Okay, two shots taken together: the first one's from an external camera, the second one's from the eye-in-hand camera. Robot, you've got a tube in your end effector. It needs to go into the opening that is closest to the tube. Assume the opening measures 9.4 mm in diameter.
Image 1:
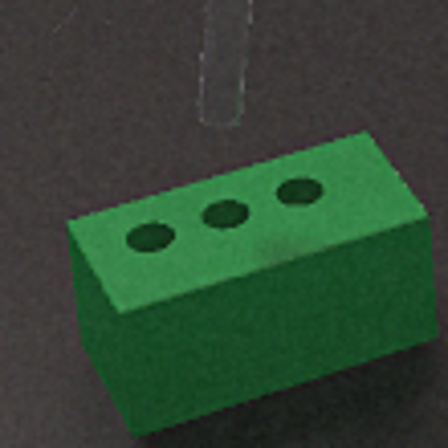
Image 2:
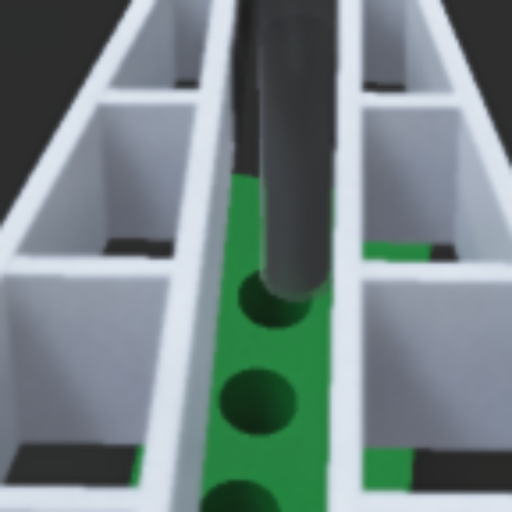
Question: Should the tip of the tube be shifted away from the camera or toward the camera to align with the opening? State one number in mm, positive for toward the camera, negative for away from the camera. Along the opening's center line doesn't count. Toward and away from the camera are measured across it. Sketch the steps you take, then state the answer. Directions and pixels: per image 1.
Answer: Image 1: leading end at x=218, y=120, opening at x=225, y=214
Image 2: leading end at x=298, y=280, opening at x=258, y=401
Let g be the gap along the axis, d the offset away from image 1's camera, and s the offset to the right in image 1
s ≈ 0.5 mm
In image 1 it looks 17.7 mm out along the axis: 0.81 g + 0.59 d = 17.7
In image 2 it looks 3.1 mm across the axis (right is positive): -0.94 d + 0.34 s = 3.1
Solving: g = 24.1 mm, d = -3.1 mm
Answer: -3.1

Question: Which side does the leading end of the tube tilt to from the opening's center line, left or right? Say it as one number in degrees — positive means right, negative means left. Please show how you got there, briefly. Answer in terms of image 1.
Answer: Leading end at x=218, y=120
20 mm back along its center line: x=227, y=22
If it were straight, that would be at x=209, y=31
The difference has a component of 18.3 px right
At about 5.39 px/mm, that's 18.3 / 5.39 = 3.4 mm
Its top leans asin(3.4 / 20) = 10° that way, so its leading end points left
Answer: -10

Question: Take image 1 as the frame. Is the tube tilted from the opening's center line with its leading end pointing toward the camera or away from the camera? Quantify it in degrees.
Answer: Toward, 9°

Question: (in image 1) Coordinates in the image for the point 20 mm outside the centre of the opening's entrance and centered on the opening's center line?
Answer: x=217, y=129

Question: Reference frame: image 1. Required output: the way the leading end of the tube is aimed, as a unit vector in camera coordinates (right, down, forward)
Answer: [-0.12, 0.95, 0.28]

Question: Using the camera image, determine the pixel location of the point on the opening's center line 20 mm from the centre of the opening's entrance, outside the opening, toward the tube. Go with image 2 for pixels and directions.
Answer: x=268, y=296

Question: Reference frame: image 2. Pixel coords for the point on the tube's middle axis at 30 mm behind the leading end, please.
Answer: x=297, y=50

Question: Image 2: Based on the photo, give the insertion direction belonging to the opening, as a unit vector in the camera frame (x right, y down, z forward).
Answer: [-0.08, 0.77, 0.63]

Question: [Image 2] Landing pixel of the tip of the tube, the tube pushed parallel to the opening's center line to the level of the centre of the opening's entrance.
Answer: x=283, y=408

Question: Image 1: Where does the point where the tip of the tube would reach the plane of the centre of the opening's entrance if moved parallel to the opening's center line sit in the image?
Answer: x=229, y=223
